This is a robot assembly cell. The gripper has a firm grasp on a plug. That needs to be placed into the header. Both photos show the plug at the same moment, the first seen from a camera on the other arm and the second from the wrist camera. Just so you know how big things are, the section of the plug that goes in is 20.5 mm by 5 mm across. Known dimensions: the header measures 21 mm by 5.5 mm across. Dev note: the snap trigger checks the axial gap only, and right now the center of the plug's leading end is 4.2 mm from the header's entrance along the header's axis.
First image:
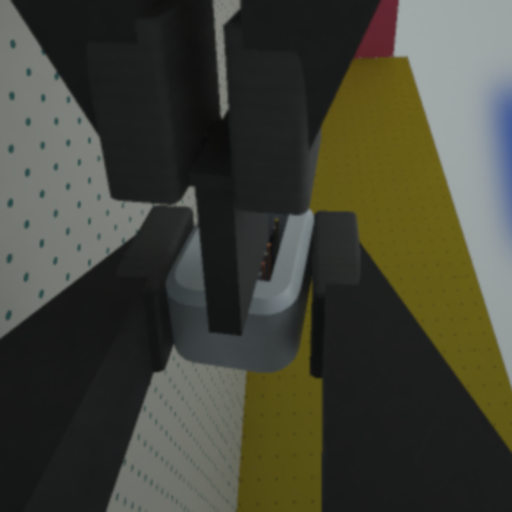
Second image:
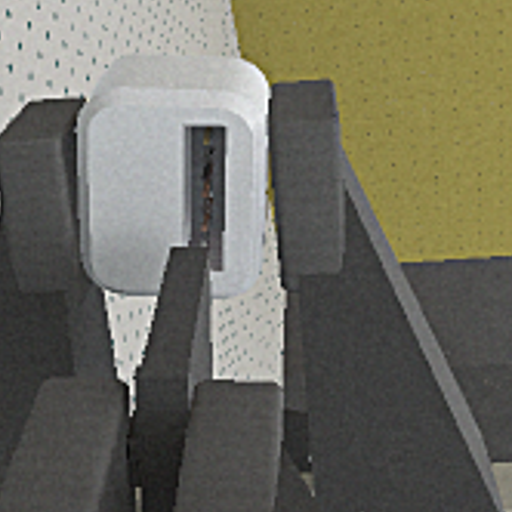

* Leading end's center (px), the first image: (242, 280)
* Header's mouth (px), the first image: (268, 238)
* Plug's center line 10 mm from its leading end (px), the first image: (239, 233)
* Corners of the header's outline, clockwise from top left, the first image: (267, 204), (291, 206), (270, 282), (240, 278)
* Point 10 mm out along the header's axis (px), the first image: (267, 197)
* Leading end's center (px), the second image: (192, 314)
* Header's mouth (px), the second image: (203, 199)
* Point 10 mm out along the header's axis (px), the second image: (196, 235)
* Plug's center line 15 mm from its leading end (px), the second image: (179, 384)
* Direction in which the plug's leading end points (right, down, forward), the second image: [0.02, -0.33, 0.94]
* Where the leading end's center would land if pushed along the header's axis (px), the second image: (195, 297)
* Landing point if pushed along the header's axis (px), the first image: (243, 298)
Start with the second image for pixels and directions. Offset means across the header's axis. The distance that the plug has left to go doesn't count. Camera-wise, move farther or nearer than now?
Nearer
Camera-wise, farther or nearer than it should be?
Farther
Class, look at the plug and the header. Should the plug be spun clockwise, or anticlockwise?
clockwise
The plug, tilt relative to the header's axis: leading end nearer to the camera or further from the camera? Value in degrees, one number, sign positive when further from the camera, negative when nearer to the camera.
0
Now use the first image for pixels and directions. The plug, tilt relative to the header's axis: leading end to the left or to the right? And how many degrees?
0 deg
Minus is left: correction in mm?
5.0 mm
